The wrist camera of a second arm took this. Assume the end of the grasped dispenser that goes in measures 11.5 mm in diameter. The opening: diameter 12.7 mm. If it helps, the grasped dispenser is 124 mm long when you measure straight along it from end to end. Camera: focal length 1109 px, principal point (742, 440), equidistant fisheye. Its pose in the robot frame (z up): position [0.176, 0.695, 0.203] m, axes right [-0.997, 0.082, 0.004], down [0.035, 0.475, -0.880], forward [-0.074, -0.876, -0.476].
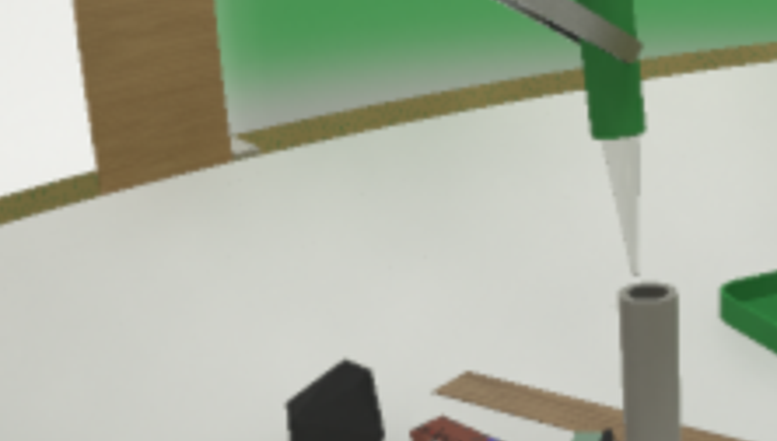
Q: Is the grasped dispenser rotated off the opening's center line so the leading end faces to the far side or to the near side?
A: Near side
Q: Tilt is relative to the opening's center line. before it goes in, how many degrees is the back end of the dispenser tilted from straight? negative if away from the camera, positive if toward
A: -6°
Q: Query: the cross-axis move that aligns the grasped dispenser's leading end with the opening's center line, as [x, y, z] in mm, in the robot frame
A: [-3.7, 10.1, 0.0]
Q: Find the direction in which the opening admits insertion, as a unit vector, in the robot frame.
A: [0.00, 0.00, -1.00]
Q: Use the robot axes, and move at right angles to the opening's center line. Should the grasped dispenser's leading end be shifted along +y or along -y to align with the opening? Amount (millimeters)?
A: Hard to tell from this view: probably between 1 mm +y and 14 mm +y. I'd look again from closer, or from another side.
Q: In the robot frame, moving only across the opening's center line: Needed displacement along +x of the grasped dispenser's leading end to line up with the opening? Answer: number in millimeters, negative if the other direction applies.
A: -4
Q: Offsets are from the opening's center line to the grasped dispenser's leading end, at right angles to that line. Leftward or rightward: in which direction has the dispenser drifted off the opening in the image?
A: Leftward
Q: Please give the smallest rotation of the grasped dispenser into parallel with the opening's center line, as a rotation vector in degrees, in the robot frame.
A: [-6, -5, 0]
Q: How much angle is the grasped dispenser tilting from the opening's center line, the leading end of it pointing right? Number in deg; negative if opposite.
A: 5
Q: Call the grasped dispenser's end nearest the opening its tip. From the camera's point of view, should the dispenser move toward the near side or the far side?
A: Toward the near side.
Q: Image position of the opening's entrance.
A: (647, 292)
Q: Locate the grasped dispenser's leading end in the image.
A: (635, 275)
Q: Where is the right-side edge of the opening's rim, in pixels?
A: (668, 291)
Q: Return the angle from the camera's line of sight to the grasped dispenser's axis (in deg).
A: 76
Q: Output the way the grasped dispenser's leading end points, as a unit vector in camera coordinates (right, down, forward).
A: [0.09, 0.92, 0.38]
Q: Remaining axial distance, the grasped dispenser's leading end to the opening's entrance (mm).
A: 2 mm
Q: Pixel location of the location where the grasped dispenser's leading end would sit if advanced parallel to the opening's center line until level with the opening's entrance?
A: (635, 281)
